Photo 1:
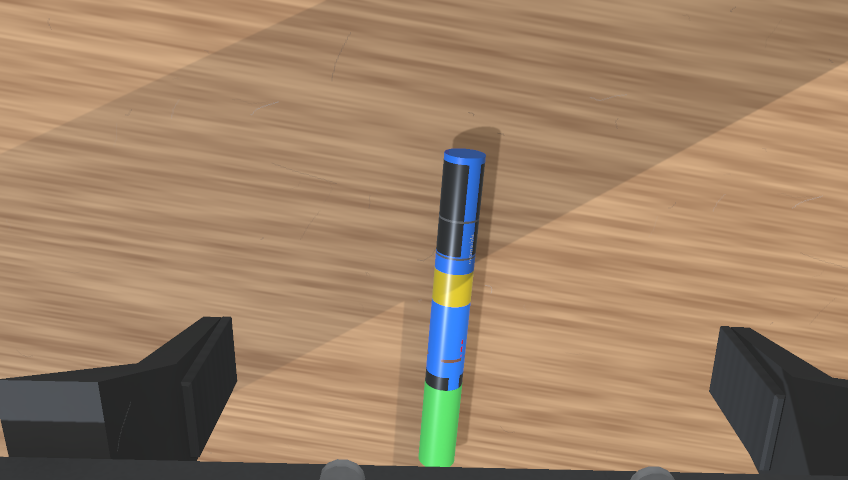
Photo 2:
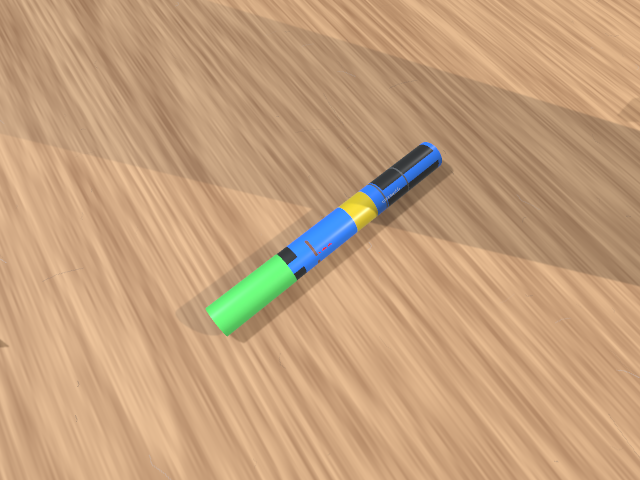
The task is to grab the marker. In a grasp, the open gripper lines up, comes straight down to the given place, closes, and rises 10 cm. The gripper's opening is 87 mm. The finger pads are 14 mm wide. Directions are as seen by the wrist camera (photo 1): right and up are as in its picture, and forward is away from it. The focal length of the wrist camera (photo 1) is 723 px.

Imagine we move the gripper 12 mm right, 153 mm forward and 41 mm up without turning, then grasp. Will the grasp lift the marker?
Yes.

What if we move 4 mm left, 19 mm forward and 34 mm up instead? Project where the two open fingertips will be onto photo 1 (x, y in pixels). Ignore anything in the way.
[239, 171] and [658, 178]

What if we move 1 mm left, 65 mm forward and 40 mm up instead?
[295, 167] and [615, 172]

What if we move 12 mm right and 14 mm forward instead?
[314, 338] and [747, 347]

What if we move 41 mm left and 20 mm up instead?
[12, 239] and [488, 248]

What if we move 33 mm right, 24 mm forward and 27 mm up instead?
[415, 208] and [822, 215]

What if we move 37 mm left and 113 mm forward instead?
[212, 298] and [469, 303]
